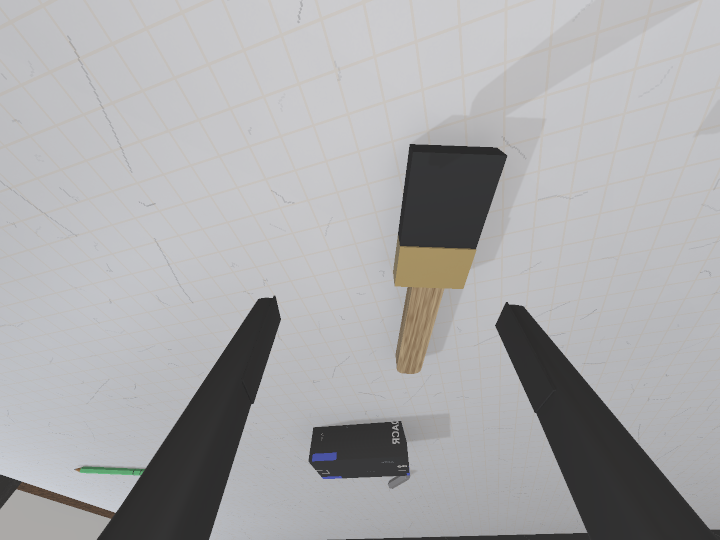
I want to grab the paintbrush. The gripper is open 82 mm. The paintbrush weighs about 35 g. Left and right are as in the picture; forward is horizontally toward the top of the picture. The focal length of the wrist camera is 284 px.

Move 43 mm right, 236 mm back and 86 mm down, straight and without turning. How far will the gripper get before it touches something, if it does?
About 172 mm
